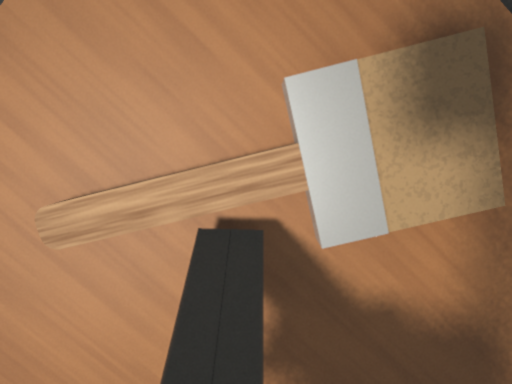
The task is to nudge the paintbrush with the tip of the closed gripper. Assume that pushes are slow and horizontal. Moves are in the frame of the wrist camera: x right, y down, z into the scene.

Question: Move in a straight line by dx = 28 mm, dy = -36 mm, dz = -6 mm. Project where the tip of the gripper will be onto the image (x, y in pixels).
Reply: (304, 149)

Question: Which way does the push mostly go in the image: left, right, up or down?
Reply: up

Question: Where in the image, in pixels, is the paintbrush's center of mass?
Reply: (315, 162)

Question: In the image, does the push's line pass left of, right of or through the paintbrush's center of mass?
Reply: Left of it

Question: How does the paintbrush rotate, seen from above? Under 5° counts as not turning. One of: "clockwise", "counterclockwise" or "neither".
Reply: clockwise
